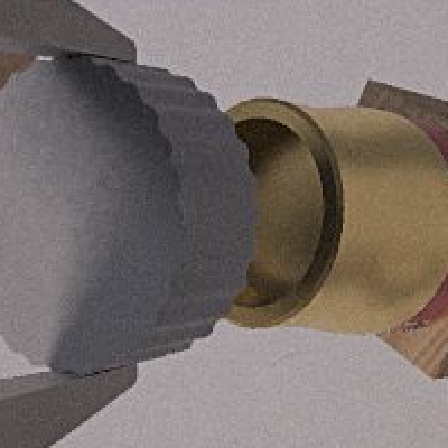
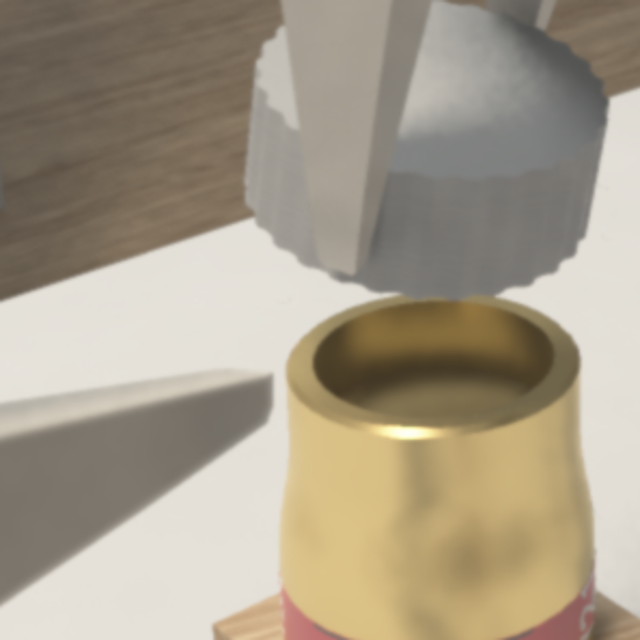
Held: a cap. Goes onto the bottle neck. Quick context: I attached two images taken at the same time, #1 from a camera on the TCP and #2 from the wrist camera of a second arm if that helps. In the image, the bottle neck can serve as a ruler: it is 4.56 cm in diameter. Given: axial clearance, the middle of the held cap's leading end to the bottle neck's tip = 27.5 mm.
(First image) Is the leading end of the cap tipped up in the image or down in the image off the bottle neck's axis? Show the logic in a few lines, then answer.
Leading end at [136, 212]
20 mm back along its center line: [57, 215]
If it were straight, that would be at [42, 205]
The difference has a component of 8.4 px down in the image
At about 6.2 px/mm, that's 8.4 / 6.2 = 1.4 mm
Its tail end leans asin(1.4 / 20) = 4° that way, so its leading end points up in the image
Final answer: Up
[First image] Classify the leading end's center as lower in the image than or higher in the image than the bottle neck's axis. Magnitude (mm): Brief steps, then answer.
Leading end at [136, 212], bottle neck at [250, 212]
Gap along the axis ≈ 27.5 mm
Pushed straight on, it lands at [245, 220]
Its miss has a component of 8.9 px down in the image
Scale that way ≈ 5.1 px/mm
Offset = 8.9 / 5.1 = 1.7 mm
Final answer: Lower, 1.7 mm
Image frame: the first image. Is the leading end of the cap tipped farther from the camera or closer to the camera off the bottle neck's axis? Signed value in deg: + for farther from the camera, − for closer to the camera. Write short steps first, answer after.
If it were straight, the cap would be seen about 51° from end-on
It's seen about 40° from end-on
Its tail end leans 51 - 40 = 11° closer to the camera, so its leading end points farther from the camera
Final answer: 11
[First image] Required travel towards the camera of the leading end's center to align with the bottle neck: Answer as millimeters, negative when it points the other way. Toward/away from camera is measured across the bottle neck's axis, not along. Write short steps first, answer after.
The first image: leading end at [136, 212], bottle neck at [250, 212]
The second image: leading end at [419, 198], bottle neck at [434, 356]
Let g be the gap along the axis, d the offset away from the first image's camera, and s the offset downward in the first image
s ≈ 1.7 mm
In the first image it looks 20.0 mm out along the axis: 0.7 g + 0.72 d = 20.0
In the second image it looks -1.8 mm across the axis (right is positive): -0.88 d - 0.47 s = -1.8
Solving: g = 27.4 mm, d = 1.1 mm
Final answer: 1.1
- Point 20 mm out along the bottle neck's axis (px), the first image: [173, 205]
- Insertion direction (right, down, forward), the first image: [0.64, 0.08, 0.77]
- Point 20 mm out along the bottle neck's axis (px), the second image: [431, 239]
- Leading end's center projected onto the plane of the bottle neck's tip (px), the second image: [422, 359]
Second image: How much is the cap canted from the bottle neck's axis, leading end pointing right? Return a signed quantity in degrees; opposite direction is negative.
-8
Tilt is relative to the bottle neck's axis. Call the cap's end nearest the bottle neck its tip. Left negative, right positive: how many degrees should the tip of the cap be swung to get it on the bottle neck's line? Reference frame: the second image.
8°
